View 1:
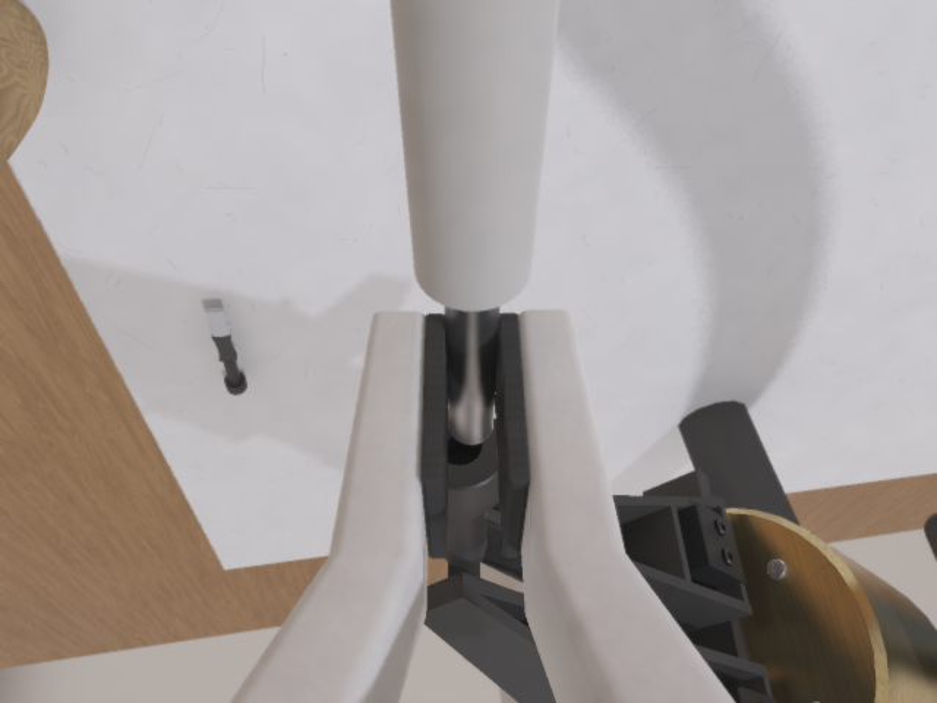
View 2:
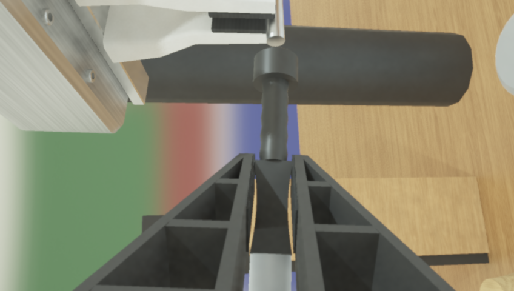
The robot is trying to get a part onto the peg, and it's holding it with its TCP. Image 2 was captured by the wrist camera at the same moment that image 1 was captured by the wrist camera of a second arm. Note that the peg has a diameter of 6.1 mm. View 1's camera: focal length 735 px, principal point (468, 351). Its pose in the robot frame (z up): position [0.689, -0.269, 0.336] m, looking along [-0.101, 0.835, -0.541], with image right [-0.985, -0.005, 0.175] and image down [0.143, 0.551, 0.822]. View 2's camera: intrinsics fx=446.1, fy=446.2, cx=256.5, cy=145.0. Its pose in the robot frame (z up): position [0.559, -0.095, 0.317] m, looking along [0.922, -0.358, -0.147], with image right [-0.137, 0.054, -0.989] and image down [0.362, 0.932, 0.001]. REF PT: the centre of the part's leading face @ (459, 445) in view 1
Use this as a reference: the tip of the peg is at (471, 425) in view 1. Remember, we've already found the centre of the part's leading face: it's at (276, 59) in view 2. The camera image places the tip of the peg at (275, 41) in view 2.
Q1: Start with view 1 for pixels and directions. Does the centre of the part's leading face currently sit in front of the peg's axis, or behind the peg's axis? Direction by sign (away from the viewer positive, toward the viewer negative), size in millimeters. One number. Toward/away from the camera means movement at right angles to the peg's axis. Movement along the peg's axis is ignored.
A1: 0
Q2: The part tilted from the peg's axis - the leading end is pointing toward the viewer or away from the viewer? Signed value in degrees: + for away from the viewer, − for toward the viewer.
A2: +3.9
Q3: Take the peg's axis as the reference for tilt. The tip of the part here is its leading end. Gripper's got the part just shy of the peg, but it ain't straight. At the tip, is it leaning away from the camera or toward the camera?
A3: Away
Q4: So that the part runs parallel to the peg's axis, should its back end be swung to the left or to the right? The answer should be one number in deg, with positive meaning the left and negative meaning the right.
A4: +0.8
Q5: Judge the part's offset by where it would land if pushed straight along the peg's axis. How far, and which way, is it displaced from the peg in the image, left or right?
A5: 2 mm left
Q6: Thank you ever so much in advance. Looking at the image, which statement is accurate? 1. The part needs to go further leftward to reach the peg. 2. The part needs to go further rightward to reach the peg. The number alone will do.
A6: 2
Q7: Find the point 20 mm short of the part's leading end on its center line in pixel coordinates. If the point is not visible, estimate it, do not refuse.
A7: (462, 508)
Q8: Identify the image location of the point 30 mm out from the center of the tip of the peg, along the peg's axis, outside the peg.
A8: (470, 510)
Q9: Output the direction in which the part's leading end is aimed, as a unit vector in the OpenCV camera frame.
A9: [-0.01, -0.63, -0.78]
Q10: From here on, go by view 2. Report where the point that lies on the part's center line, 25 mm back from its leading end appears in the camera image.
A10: (274, 129)
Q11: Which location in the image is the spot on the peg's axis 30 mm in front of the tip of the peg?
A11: (280, 125)
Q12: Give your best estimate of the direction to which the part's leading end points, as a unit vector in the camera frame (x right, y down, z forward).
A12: [0.04, -0.93, 0.37]
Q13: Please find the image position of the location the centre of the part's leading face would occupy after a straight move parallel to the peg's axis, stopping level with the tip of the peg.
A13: (275, 44)
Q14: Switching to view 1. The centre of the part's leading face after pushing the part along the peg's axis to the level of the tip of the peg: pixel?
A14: (459, 425)
